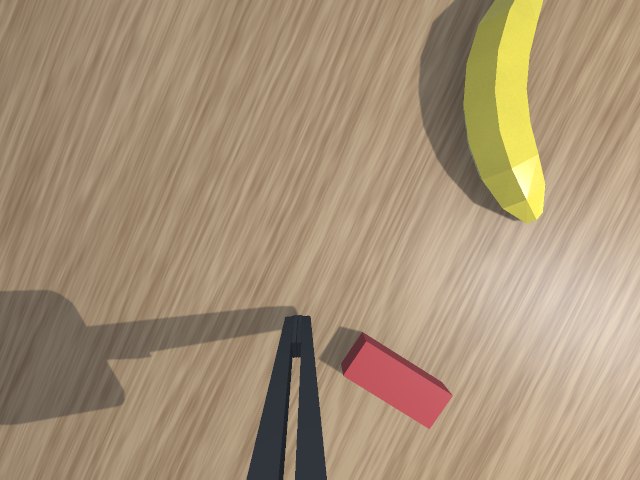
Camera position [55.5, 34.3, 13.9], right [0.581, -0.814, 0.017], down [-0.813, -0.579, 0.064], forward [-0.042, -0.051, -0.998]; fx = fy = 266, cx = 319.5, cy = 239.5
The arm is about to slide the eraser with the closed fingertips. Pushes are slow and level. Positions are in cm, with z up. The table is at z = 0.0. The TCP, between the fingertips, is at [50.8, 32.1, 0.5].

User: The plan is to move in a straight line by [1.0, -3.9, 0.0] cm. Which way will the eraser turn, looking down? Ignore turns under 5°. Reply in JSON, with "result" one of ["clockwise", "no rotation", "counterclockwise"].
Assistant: {"result": "clockwise"}

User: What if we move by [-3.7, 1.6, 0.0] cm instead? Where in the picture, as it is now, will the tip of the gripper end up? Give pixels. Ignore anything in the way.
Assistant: [231, 362]

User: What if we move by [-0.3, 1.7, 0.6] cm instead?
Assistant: [266, 312]

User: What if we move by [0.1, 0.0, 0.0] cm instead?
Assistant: [299, 321]
